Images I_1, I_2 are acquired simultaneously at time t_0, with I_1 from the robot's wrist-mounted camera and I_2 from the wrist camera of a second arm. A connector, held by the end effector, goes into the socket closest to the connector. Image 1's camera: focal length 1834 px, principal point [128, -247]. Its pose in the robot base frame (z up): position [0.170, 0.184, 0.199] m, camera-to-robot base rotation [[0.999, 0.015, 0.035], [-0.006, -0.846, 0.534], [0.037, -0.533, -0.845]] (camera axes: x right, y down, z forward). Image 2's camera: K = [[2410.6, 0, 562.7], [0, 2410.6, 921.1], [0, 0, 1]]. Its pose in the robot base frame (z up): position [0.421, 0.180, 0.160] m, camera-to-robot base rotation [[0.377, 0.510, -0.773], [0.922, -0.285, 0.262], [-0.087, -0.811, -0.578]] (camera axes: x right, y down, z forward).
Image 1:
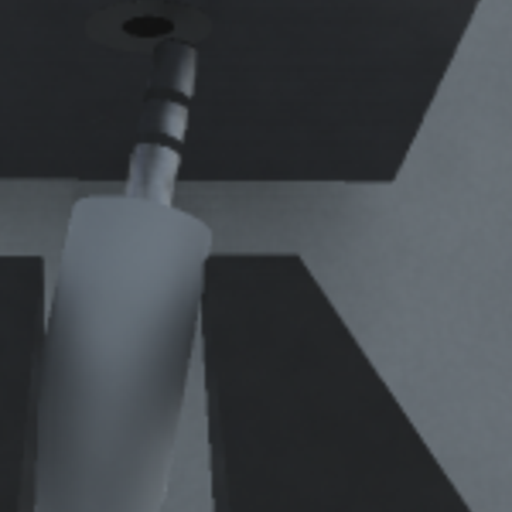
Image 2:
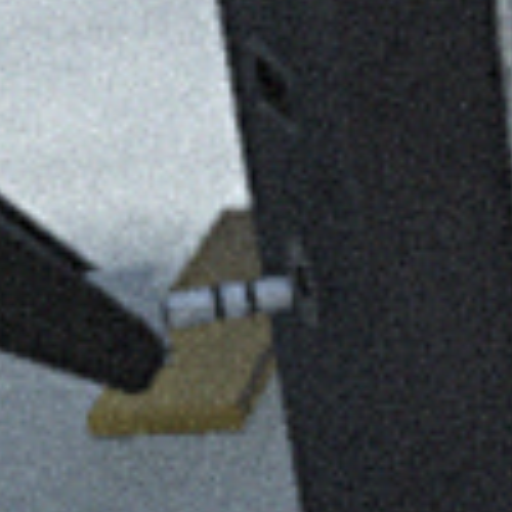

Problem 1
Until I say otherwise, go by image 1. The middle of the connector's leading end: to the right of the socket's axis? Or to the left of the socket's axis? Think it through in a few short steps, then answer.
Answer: Tip at [178, 45], socket at [148, 26]
Gap along the axis ≈ 1.6 mm
Pushed straight in, it lands at [177, 26]
Its miss has a component of 29.5 px to the right
Scale that way ≈ 13.05 px/mm
Offset = 29.5 / 13.05 = 2.3 mm
Answer: right
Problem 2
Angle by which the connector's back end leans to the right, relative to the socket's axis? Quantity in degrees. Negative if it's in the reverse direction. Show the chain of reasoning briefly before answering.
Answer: Tip at [178, 45]
30 mm back along its center line: [96, 450]
If it were straight, that would be at [187, 459]
The difference has a component of 91.0 px to the left
At about 14.81 px/mm, that's 91.0 / 14.81 = 6.1 mm
Its back end leans asin(6.1 / 30) = 12° that way, so its tip points to the right
Answer: -12
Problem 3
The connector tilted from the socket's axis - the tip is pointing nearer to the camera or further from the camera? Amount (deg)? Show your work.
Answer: If it were straight, the connector would be seen about 67° from end-on
It's seen about 67° from end-on
Its back end leans 67 - 67 = 0°
Answer: 0°
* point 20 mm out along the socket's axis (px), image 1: [151, 287]
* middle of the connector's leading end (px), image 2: [295, 290]
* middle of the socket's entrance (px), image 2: [303, 282]
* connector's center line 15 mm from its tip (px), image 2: [154, 313]
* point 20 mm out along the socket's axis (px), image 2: [121, 323]
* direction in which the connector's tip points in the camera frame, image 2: [0.98, -0.18, 0.09]
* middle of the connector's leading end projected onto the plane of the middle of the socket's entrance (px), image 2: [309, 287]
